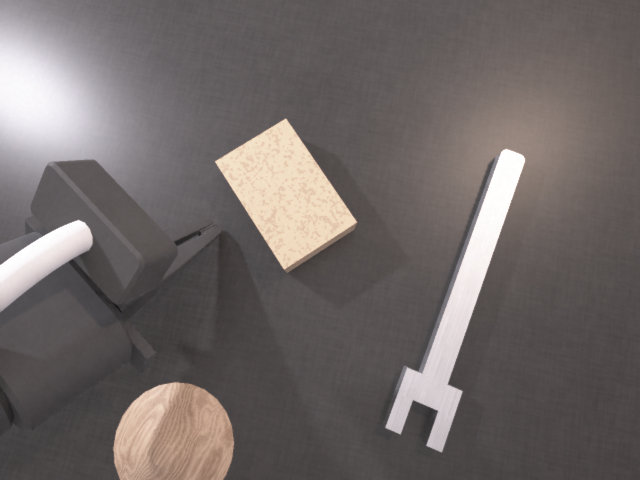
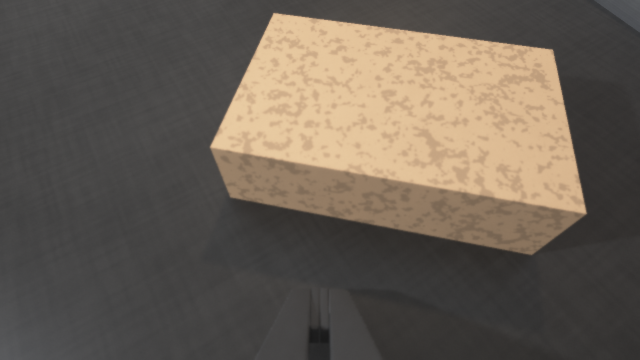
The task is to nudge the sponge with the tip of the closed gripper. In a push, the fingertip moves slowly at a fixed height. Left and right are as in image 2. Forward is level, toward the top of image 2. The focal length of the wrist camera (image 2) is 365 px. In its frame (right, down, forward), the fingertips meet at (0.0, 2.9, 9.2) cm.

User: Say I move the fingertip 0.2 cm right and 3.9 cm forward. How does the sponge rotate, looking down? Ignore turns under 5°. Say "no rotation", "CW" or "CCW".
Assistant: CW
